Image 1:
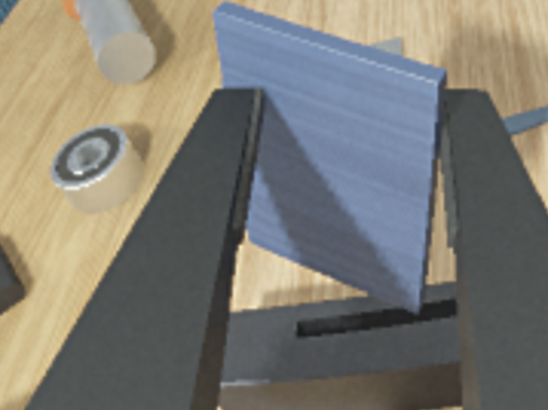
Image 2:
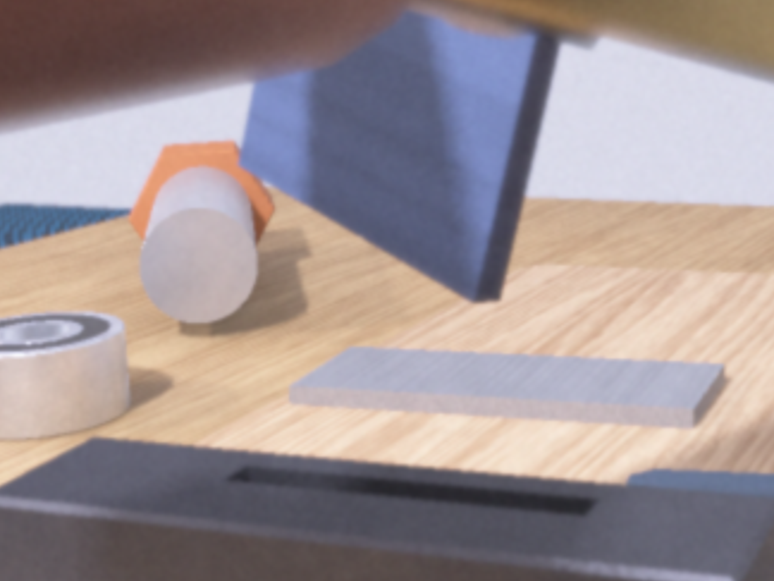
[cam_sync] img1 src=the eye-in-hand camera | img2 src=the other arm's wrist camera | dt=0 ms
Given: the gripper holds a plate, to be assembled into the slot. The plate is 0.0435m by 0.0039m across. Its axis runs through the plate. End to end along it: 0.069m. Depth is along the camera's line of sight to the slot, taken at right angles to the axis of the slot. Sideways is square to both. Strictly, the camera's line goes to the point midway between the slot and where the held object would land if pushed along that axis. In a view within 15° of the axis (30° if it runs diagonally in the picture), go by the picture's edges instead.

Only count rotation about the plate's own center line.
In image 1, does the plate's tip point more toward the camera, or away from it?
Away
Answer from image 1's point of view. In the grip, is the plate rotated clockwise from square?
Yes
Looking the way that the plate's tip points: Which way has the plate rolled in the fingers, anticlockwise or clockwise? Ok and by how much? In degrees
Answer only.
Clockwise, 26.1 degrees
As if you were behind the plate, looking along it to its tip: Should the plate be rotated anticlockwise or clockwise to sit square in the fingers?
Anticlockwise
